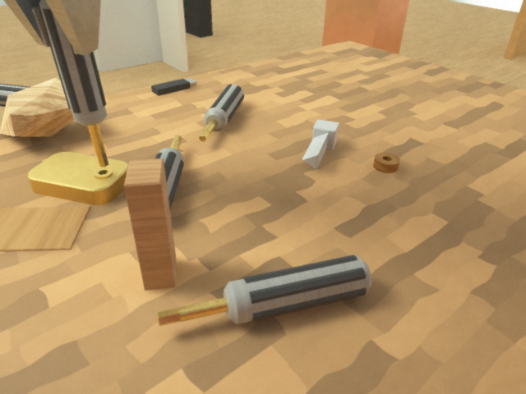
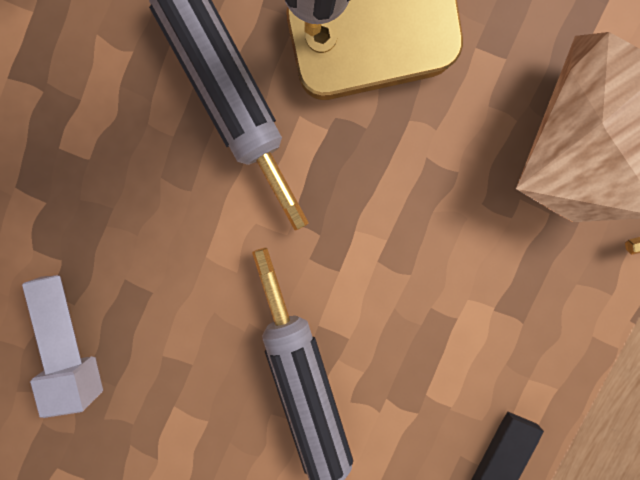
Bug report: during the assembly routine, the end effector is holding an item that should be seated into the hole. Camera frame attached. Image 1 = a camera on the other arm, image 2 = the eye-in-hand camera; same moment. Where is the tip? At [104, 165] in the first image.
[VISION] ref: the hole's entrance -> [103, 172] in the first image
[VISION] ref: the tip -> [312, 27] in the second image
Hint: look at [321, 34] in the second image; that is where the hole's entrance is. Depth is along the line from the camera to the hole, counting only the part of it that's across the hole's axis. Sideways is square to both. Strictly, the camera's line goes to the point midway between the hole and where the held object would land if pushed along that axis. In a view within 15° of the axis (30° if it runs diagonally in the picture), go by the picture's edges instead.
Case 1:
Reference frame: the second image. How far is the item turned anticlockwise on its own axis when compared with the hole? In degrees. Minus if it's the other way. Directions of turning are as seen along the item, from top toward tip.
-12

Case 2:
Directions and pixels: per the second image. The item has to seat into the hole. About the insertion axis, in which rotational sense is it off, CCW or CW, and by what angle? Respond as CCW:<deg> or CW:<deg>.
CW:12

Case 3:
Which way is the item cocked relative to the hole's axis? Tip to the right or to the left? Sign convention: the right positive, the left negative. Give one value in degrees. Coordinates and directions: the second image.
-3
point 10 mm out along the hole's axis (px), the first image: [100, 159]
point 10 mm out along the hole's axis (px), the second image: [321, 26]
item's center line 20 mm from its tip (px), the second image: [314, 7]
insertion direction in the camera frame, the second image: [0.00, -0.14, 0.99]
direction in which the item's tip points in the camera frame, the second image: [-0.05, -0.13, 0.99]
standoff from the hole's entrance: 7 mm
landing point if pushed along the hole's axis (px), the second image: [312, 33]
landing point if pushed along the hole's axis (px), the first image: [106, 173]
